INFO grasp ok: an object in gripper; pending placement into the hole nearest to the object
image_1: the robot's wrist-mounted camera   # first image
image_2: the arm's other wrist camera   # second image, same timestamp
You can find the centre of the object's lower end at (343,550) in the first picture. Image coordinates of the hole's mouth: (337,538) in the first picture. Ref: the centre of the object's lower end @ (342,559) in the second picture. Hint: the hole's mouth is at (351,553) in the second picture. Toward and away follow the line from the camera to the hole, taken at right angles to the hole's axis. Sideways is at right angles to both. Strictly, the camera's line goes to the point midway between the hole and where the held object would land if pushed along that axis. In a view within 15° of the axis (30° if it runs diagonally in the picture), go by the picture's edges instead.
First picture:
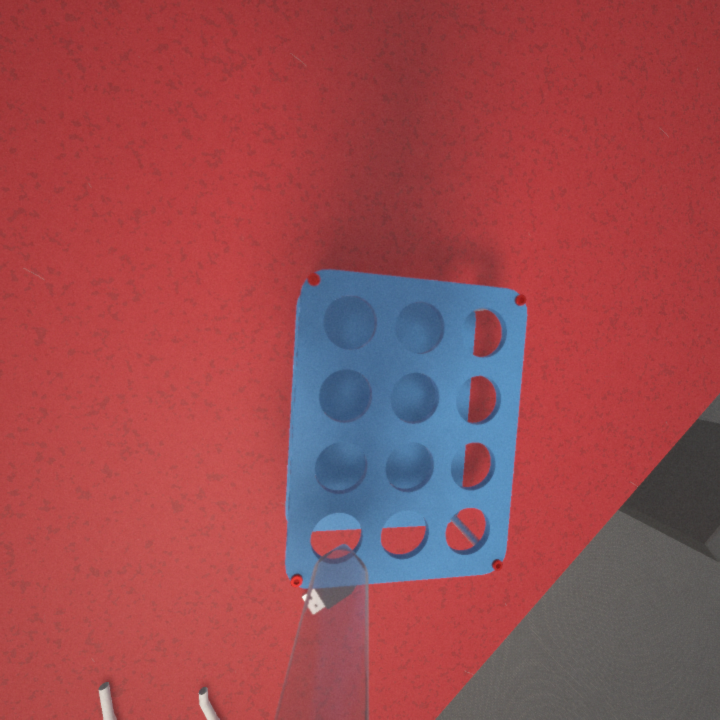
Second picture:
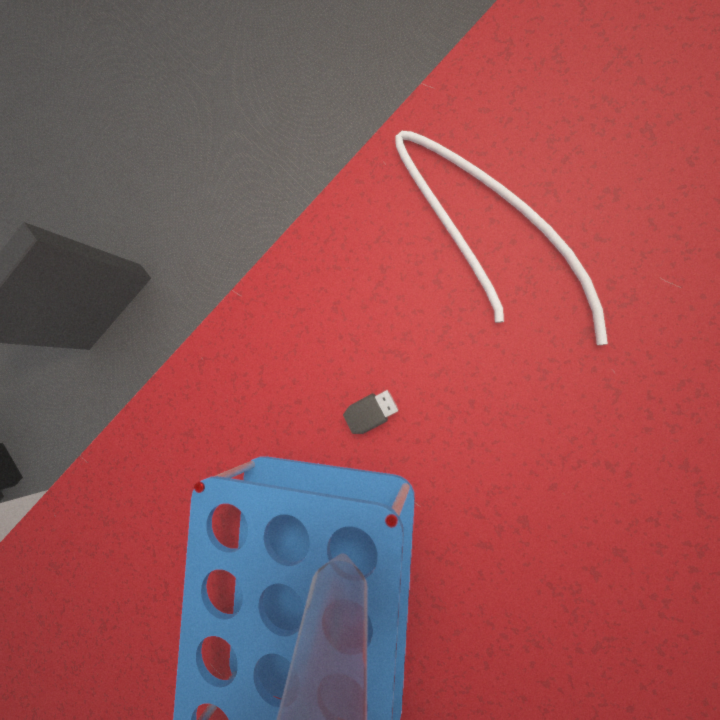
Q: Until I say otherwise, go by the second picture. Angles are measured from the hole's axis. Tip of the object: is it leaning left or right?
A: Left.
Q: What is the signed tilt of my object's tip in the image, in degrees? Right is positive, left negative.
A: -13°
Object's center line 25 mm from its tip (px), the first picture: (339,586)
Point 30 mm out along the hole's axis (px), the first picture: (348,581)
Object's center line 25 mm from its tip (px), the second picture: (337,597)
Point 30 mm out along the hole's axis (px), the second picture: (330,590)
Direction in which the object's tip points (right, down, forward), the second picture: [0.02, -0.01, 1.00]
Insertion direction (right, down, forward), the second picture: [0.25, 0.05, 0.97]
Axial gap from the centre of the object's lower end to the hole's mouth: 0.82 cm
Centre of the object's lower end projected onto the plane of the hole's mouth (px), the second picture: (347,551)
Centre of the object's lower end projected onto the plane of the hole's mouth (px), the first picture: (340,539)
